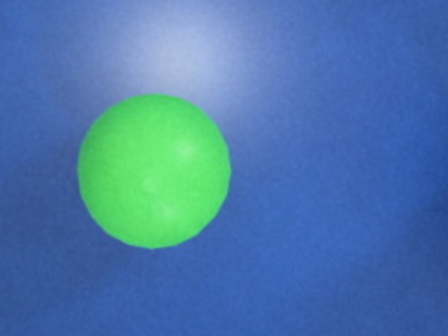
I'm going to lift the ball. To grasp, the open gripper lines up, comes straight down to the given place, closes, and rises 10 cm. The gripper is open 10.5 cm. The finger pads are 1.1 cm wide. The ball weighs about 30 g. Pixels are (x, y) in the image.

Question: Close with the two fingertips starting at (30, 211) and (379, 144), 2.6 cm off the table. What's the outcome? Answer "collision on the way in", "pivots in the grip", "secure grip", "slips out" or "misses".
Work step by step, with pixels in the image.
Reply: Way in: clear.
The fingers overlap it by 1.9 cm from their tips.
Width at the pads: 4.3 cm
Once gripped, the pads press on it about 10° from head-on.
Weight: about 30 g
Center of mass: (153, 169), 0.5 cm horizontally from the middle of where it's gripped
The pads can hold that.
Answer: secure grip
